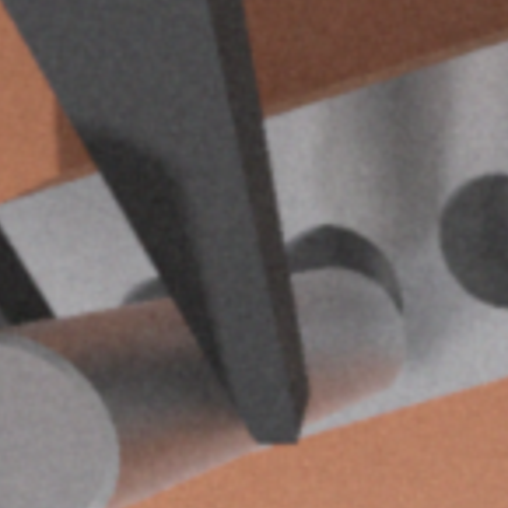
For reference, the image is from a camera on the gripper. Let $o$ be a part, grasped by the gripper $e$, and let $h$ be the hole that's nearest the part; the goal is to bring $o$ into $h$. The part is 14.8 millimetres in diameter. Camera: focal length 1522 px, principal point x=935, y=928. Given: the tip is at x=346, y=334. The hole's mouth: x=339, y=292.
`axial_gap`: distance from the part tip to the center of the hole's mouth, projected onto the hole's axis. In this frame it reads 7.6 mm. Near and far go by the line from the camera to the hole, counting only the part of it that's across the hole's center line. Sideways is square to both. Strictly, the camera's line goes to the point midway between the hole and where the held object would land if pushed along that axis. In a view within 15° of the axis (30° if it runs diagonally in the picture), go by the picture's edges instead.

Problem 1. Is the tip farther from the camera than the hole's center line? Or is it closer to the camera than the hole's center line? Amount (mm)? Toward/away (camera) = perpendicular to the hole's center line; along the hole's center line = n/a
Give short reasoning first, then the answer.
Tip at x=346, y=334, hole at x=339, y=292
Gap along the axis ≈ 7.6 mm
Pushed straight in, it lands at x=365, y=324
Its miss has a component of 7.6 px closer to the camera
Scale that way ≈ 7.69 px/mm
Offset = 7.6 / 7.69 = 1.0 mm
So: closer, 1.0 mm
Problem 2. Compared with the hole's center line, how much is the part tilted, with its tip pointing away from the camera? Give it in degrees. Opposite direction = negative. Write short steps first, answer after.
Tip at x=346, y=334
50 mm back along its center line: x=169, y=389
If it were straight, that would be at x=172, y=420
The difference has a component of 12.9 px closer to the camera
At about 10.19 px/mm, that's 12.9 / 10.19 = 1.3 mm
Its back end leans asin(1.3 / 50) = 1° that way, so its tip points farther from the camera
So: 1
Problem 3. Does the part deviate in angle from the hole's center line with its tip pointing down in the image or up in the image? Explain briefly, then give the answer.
Tip at x=346, y=334
50 mm back along its center line: x=169, y=389
If it were straight, that would be at x=172, y=420
The difference has a component of 29.6 px up in the image
At about 12.46 px/mm, that's 29.6 / 12.46 = 2.4 mm
Its back end leans asin(2.4 / 50) = 3° that way, so its tip points down in the image
So: down
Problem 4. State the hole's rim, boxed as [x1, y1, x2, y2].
[275, 225, 402, 357]
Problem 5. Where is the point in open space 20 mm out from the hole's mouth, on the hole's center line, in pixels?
x=281, y=316
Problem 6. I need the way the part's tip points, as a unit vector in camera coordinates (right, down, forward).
[-0.02, -0.45, 0.89]
